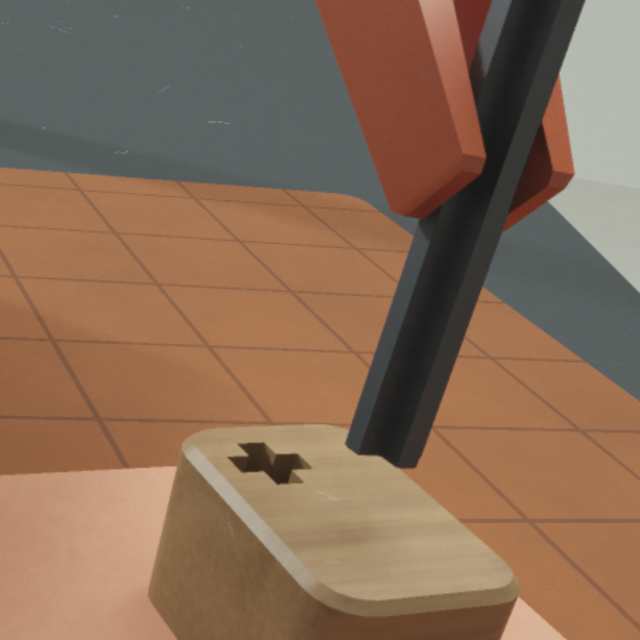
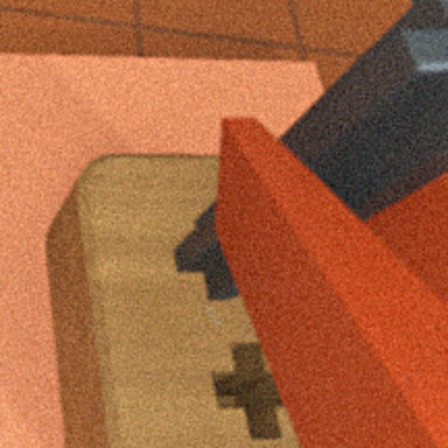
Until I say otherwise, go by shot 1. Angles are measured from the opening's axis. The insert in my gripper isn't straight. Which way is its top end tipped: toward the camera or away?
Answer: Away from the camera.
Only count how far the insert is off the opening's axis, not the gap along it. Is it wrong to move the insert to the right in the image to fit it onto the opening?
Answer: Yes
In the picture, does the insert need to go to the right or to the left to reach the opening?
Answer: It needs to go to the left.
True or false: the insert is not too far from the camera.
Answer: True
